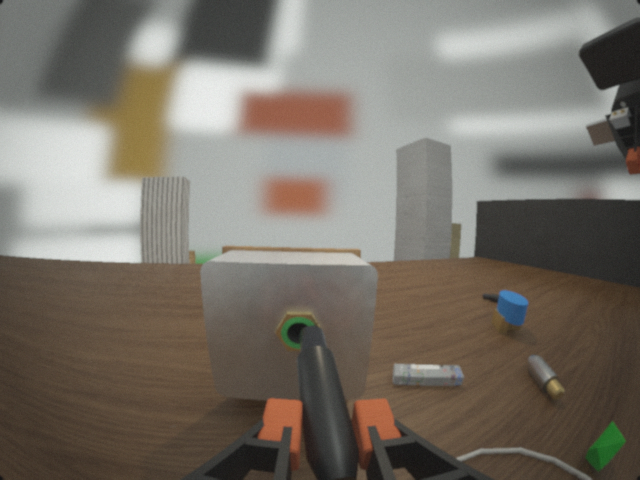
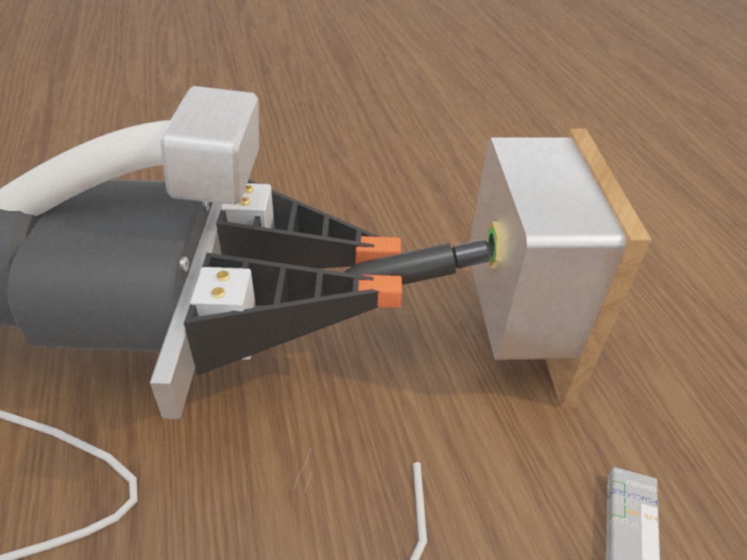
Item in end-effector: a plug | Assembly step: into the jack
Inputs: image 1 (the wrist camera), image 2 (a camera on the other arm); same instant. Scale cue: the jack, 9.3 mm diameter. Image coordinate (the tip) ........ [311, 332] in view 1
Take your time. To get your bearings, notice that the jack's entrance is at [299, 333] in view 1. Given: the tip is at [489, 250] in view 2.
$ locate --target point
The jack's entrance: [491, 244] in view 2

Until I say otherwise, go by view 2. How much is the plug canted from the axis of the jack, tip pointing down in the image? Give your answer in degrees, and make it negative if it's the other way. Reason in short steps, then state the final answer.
Tip at [489, 250]
30 mm back along its center line: [411, 267]
If it were straight, that would be at [409, 250]
The difference has a component of 16.4 px down in the image
At about 2.66 px/mm, that's 16.4 / 2.66 = 6.2 mm
Its rear end leans asin(6.2 / 30) = 12° that way, so its tip points up in the image
=> -12
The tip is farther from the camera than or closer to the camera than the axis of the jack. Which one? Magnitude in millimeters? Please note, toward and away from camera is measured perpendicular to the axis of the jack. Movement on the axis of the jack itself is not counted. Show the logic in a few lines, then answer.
View 2: tip at [489, 250], jack at [491, 244]
View 1: tip at [311, 332], jack at [299, 333]
Let g be the gap along the axis, d the offset away from view 2's camera, and s the offset downward in view 2
s ≈ 2.0 mm
In view 2 it looks 0.8 mm out along the axis: 0.97 g + 0.25 d = 0.8
In view 1 it looks 4.4 mm across the axis (right is positive): -0.77 d + 0.64 s = 4.4
Solving: g = 1.9 mm, d = -4.1 mm
=> 4.1 mm closer
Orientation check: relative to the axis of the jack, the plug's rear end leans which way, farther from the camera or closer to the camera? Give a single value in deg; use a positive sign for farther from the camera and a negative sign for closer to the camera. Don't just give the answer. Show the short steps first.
If it were straight, the plug would be seen about 76° from end-on
It's seen about 82° from end-on
Its rear end leans 82 - 76 = 6° farther from the camera, so its tip points closer to the camera
=> 6
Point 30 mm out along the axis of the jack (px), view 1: [300, 381]
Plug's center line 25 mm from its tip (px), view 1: [319, 385]
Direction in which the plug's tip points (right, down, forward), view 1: [-0.13, -0.30, 0.94]
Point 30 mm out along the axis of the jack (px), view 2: [413, 245]
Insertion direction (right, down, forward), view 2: [1.00, -0.01, 0.06]
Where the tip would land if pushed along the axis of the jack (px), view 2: [494, 250]
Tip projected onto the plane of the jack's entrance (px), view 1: [310, 330]
